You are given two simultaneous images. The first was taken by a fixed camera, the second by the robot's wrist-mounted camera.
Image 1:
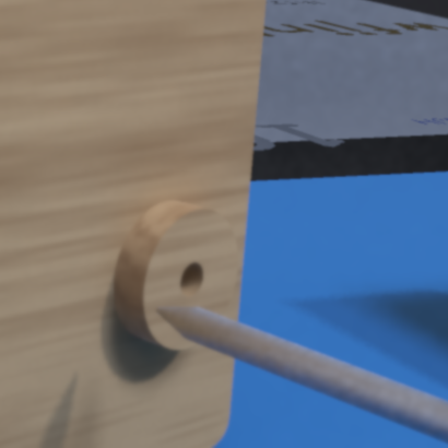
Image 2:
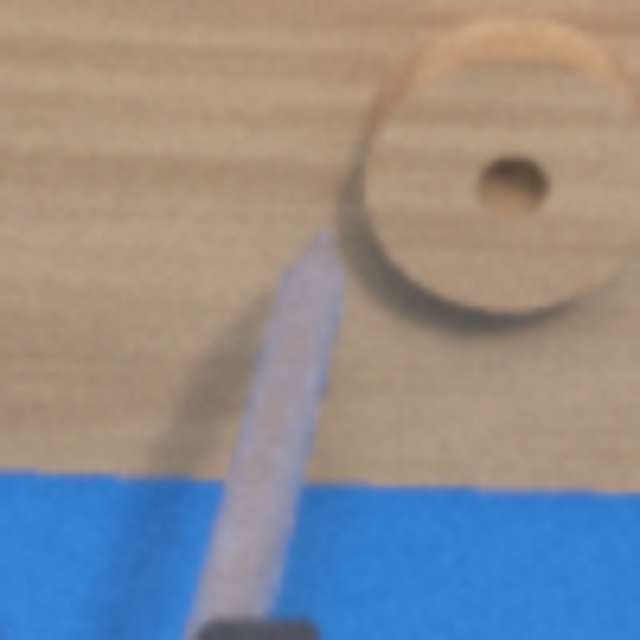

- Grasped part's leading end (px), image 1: x=157, y=309
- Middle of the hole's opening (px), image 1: x=191, y=279
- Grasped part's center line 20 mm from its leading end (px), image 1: x=288, y=360
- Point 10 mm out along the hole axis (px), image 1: x=259, y=300
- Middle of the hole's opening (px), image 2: x=512, y=187
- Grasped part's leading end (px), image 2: x=325, y=231
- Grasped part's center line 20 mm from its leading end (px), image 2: x=275, y=437
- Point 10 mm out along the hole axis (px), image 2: x=518, y=282
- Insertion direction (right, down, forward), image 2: [0.08, -0.47, 0.88]
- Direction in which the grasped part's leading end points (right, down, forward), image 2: [0.18, -0.47, 0.87]
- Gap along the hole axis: 4.1 mm
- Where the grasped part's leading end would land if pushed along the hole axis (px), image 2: x=327, y=194
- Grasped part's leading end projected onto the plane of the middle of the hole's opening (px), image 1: x=130, y=300
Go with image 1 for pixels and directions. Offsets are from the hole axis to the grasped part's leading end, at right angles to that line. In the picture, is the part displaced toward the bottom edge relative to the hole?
Yes
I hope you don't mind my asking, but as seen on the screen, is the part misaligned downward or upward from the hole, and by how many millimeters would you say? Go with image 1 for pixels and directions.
Downward, 4.5 mm
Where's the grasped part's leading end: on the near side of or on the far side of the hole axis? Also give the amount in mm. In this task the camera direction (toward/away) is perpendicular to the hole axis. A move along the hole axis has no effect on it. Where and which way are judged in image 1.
9.7 mm to the near side
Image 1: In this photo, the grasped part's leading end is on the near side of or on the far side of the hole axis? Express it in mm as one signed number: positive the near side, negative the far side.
9.7
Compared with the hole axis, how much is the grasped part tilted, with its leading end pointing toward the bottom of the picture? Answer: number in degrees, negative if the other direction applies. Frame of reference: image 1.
-2
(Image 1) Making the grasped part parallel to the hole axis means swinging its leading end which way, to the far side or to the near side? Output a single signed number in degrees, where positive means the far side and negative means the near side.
-6
